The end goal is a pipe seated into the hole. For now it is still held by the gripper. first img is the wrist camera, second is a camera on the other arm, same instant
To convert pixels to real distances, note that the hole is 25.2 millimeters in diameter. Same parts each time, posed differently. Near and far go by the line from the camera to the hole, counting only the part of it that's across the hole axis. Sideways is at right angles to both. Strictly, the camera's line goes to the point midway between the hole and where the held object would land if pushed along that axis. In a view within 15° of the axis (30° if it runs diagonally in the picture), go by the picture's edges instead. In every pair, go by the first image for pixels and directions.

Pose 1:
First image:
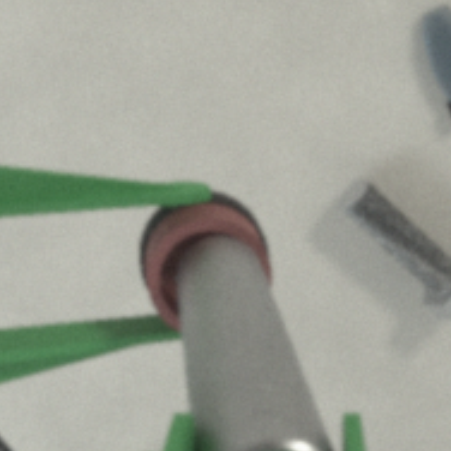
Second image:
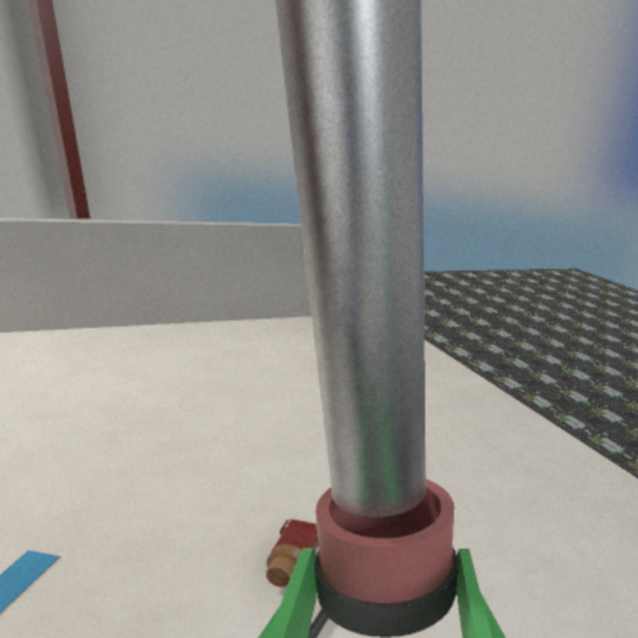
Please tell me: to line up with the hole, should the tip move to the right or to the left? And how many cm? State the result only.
Left, 0.25 cm

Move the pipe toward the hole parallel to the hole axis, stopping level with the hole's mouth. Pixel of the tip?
[219, 274]

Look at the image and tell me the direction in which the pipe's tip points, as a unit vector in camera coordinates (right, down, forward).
[-0.11, -0.36, 0.93]

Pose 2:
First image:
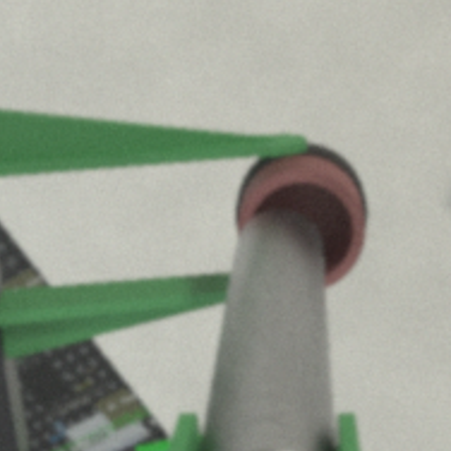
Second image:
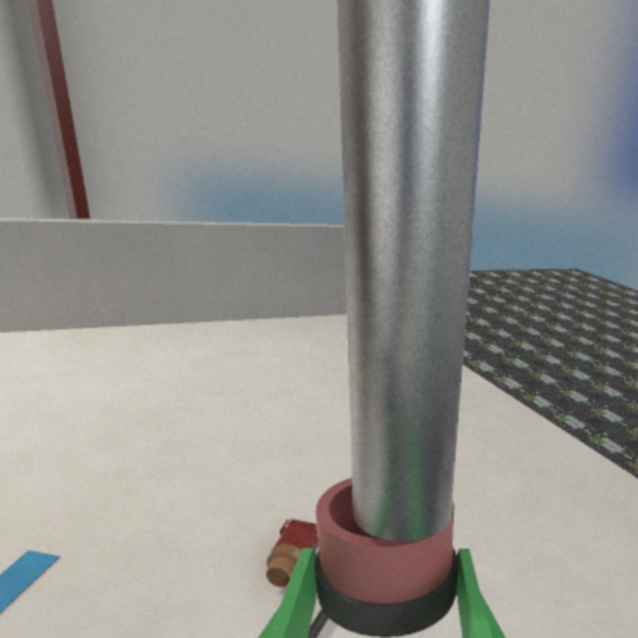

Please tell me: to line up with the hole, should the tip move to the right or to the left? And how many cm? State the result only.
Right, 0.52 cm

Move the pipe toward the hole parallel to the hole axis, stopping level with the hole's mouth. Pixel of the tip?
[279, 249]

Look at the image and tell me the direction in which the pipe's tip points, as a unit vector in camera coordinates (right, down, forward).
[0.04, -0.43, 0.90]

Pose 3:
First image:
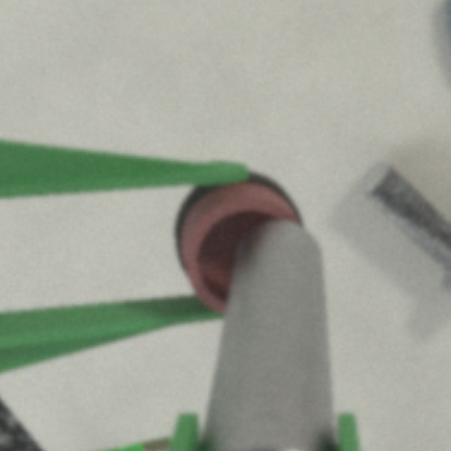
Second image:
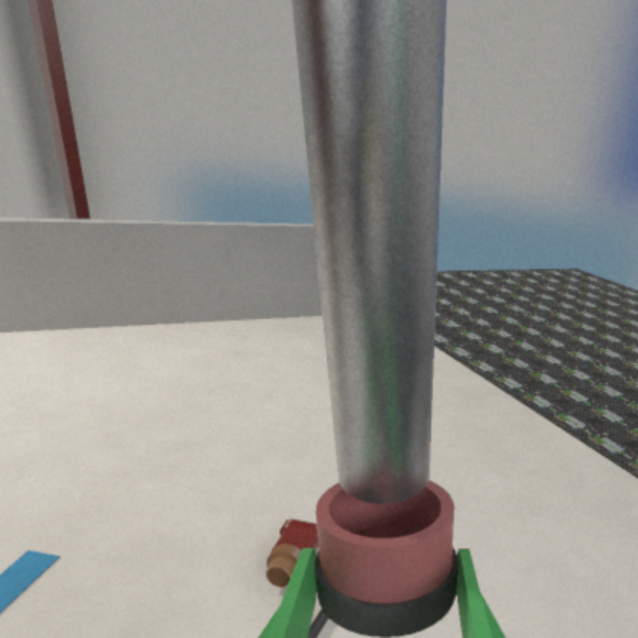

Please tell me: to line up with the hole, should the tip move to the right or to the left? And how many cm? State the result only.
Left, 0.68 cm

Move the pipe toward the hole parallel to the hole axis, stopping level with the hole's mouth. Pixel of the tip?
[277, 257]

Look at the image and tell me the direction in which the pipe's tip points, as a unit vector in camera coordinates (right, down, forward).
[0.04, -0.40, 0.92]

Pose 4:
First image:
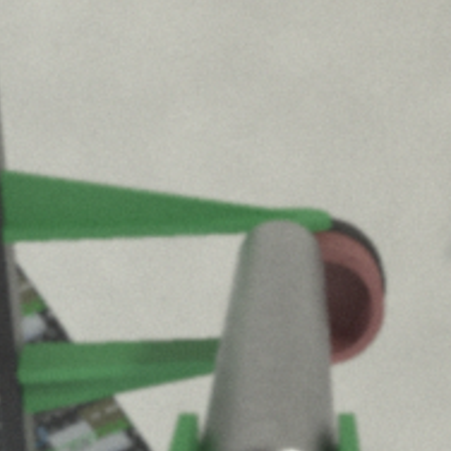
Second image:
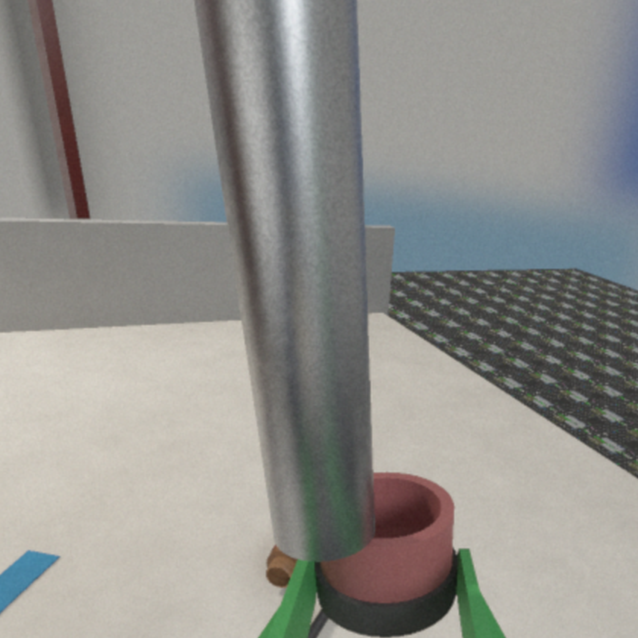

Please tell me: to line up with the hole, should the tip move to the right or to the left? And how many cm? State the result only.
Right, 1.05 cm

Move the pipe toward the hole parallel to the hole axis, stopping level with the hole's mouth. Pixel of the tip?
[279, 261]

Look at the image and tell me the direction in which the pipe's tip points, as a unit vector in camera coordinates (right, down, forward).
[0.04, -0.40, 0.92]
